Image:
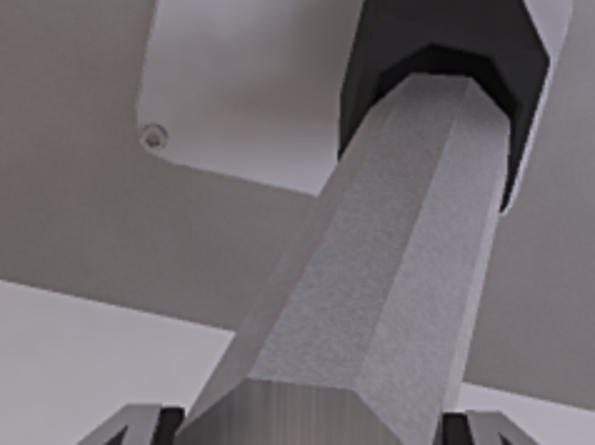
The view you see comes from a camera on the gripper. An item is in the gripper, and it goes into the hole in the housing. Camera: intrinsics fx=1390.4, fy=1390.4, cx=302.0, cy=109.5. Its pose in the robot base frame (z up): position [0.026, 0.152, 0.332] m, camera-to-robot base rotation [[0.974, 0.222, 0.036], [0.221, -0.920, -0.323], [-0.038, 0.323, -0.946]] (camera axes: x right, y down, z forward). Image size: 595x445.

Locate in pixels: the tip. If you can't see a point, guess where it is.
[437, 143]
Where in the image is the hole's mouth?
[442, 117]
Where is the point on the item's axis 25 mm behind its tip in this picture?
[420, 187]
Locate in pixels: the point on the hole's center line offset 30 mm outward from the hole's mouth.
[452, 178]
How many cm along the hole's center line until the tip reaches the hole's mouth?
0.4 cm
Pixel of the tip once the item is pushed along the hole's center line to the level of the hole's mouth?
[436, 135]
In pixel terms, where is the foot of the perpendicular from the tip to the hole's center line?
[443, 124]
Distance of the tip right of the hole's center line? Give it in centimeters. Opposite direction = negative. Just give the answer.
-0.2
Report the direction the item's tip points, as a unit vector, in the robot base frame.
[0.18, -0.01, -0.98]
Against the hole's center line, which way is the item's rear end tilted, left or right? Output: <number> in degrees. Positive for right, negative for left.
-9
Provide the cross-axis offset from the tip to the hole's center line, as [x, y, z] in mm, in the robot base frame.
[0.1, 3.7, 0.0]
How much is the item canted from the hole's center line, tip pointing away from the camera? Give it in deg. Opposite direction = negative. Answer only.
5
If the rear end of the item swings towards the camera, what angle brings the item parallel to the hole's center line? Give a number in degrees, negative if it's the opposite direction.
-5
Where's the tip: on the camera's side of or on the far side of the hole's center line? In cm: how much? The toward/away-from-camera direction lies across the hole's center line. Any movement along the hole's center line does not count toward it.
0.3 cm to the far side
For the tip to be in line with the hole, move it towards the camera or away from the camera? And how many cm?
0.3 cm towards
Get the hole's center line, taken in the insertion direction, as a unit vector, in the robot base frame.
[0.00, 0.00, -1.00]
